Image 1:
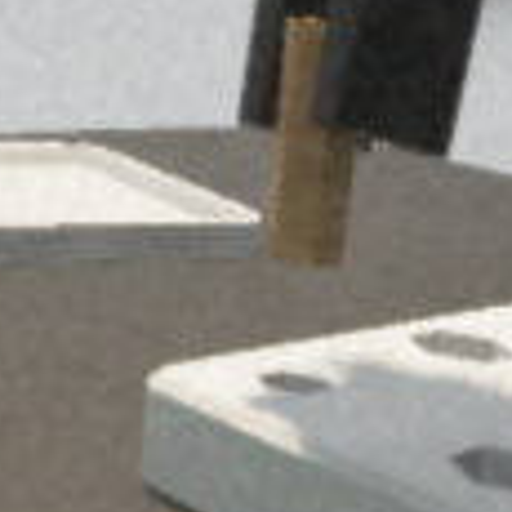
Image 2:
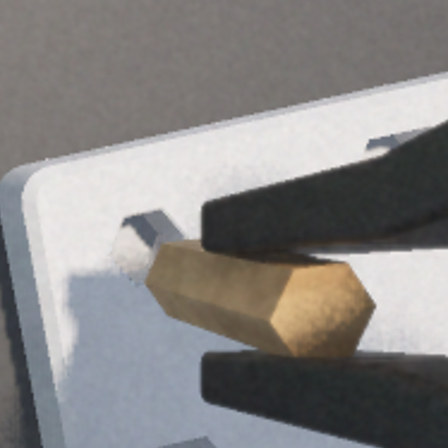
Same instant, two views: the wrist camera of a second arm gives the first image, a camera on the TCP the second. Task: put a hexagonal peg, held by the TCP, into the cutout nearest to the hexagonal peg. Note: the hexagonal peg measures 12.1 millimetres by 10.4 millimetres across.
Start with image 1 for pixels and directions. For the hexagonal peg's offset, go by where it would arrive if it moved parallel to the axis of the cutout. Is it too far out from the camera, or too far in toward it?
Too far in toward the camera, 3.8 mm.

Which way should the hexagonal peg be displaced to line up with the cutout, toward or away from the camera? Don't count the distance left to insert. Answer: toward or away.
away

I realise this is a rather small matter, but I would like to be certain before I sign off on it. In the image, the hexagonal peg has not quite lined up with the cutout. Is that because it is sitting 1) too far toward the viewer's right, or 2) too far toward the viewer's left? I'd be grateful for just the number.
2
